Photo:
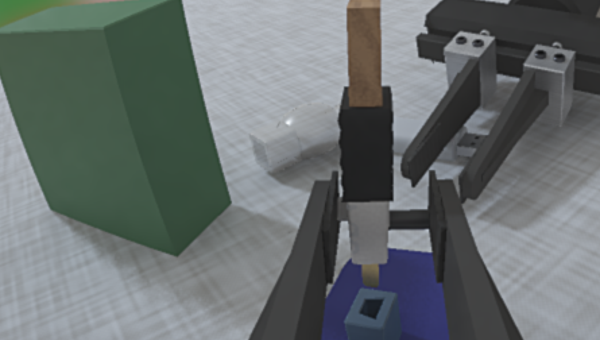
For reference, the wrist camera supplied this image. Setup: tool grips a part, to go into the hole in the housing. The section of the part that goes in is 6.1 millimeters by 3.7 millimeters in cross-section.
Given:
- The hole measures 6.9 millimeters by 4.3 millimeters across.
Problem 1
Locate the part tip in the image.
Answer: (371, 282)
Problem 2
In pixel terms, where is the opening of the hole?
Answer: (371, 307)
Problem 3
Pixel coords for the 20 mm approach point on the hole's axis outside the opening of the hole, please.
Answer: (360, 244)
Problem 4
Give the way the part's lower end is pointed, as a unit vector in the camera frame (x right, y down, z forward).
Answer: [0.01, 0.95, 0.30]
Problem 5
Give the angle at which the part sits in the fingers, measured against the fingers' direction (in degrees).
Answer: 90°
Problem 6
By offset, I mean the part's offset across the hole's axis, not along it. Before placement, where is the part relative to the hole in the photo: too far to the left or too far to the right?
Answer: It's too far to the right.
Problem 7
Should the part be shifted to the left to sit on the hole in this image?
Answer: Yes
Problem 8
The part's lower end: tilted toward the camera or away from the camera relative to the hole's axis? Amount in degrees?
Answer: Toward, 3°
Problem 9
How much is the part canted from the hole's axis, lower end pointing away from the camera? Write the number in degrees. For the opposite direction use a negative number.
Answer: -3
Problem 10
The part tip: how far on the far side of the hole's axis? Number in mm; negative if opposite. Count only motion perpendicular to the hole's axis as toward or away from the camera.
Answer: 2.2
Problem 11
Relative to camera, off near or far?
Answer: Far
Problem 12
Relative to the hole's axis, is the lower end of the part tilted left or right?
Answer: Left
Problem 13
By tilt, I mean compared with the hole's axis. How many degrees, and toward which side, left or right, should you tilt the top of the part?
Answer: 6 degrees, left
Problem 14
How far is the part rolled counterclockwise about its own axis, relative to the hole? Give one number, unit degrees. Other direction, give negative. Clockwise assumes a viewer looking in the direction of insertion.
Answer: 17
